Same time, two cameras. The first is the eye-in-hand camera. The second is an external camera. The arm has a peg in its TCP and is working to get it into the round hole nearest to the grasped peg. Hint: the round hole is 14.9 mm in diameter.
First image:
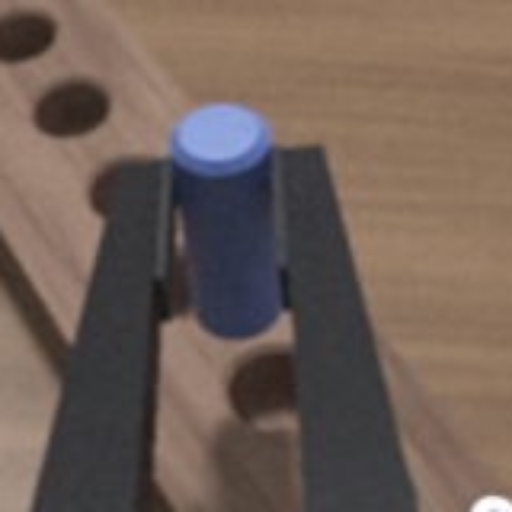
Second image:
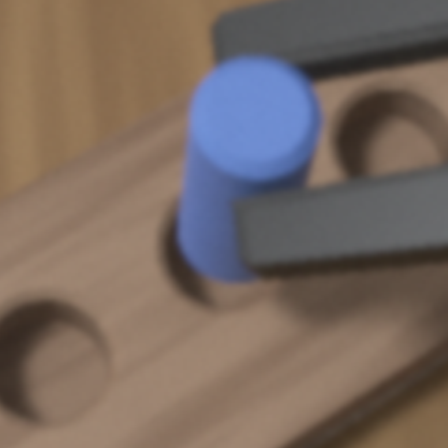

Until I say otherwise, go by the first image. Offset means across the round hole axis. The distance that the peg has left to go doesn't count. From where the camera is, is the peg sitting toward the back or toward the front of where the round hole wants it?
back

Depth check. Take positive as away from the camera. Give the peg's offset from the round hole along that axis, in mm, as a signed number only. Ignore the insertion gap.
+1

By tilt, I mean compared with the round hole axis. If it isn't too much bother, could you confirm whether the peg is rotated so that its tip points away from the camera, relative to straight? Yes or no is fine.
No

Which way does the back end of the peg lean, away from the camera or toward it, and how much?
Away from the camera, 1.9 degrees.

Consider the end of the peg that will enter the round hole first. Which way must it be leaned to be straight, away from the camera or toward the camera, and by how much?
Away from the camera, 1.9°

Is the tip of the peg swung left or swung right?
It's swung left.

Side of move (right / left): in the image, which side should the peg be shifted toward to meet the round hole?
Right

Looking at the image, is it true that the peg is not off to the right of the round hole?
Yes
